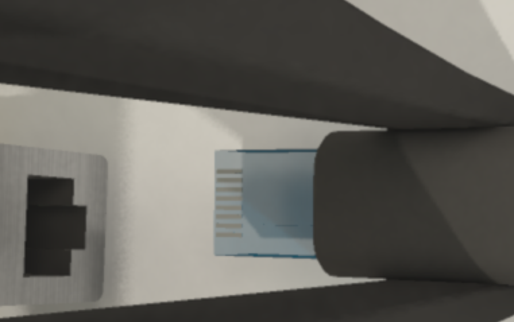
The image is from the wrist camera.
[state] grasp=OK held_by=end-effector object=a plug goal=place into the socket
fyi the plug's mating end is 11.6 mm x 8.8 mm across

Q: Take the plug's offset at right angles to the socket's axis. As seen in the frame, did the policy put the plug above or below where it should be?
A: Above
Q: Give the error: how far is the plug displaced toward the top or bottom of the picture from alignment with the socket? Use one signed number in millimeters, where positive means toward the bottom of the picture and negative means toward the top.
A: -3.1 mm
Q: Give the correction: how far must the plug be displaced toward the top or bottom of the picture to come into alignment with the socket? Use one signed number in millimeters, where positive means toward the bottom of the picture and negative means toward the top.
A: +3.1 mm
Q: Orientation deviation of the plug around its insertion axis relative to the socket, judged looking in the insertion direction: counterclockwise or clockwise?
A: counterclockwise
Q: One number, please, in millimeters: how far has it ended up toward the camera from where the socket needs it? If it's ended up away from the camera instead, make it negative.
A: -2.0 mm
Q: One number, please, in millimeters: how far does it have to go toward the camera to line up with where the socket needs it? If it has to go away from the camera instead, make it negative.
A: +2.0 mm
